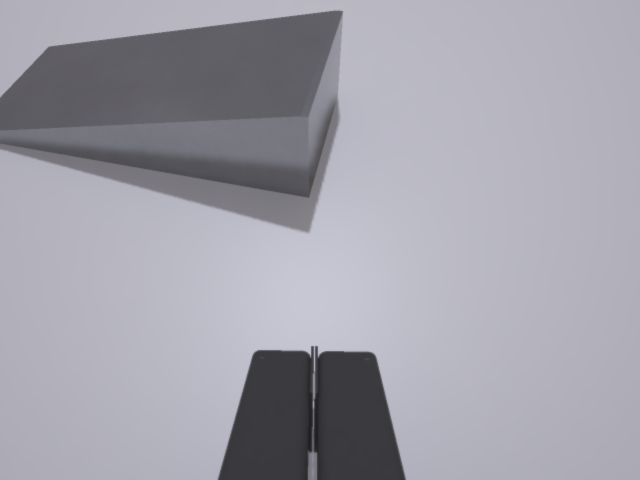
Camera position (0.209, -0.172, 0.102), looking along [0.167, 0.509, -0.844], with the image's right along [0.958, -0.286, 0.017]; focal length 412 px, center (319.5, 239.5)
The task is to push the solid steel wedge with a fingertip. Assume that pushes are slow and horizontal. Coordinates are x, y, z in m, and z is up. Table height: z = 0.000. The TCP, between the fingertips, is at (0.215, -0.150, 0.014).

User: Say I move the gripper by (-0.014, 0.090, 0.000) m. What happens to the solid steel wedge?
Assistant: It slides along with almost no turn.

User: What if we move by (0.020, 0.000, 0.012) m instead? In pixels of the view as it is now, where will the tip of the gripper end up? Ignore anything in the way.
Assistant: (413, 326)

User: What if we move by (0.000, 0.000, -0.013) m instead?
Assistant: (313, 387)

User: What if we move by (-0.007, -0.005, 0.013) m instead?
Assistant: (282, 395)
